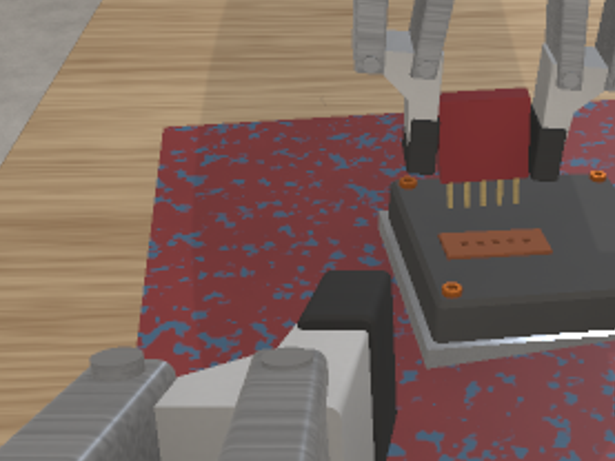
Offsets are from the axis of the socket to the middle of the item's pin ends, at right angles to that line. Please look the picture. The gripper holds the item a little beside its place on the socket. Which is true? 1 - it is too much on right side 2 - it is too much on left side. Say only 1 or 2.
2
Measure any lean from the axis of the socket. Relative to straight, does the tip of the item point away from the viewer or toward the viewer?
away
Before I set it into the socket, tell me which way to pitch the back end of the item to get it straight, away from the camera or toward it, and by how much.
Away from the camera by 6°
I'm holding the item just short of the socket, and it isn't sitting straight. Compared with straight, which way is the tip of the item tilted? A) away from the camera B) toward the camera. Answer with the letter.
A
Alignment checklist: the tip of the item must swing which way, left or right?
left
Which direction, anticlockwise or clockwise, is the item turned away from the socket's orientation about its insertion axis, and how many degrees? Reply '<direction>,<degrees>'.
clockwise,7
